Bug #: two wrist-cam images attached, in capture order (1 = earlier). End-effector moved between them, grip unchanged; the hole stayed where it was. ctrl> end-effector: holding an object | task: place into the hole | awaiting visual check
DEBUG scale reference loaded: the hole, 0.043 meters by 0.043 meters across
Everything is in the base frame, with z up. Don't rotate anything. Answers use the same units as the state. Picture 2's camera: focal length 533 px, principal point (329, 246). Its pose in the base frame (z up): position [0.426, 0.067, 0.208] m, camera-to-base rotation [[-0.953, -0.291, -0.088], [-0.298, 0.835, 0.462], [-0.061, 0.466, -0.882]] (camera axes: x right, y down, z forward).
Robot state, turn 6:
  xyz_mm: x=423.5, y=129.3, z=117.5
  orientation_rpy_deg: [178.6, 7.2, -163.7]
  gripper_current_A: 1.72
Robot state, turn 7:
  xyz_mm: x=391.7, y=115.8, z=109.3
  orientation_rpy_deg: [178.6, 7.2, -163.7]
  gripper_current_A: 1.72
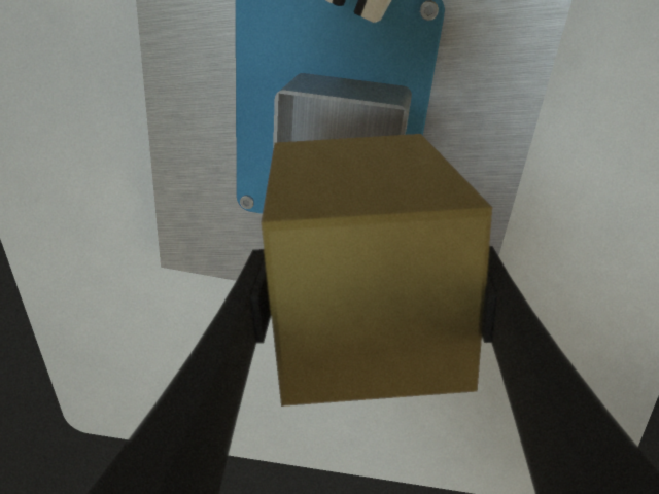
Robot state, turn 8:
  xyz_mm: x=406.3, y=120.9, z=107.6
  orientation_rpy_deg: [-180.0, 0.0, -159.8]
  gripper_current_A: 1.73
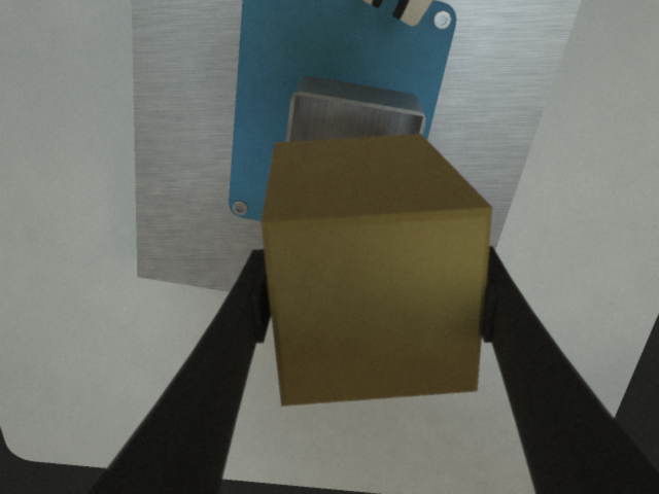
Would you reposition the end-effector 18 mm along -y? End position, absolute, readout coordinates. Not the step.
x=406.3, y=102.9, z=107.6
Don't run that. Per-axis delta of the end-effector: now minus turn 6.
x=-17.2, y=-8.4, z=-9.9
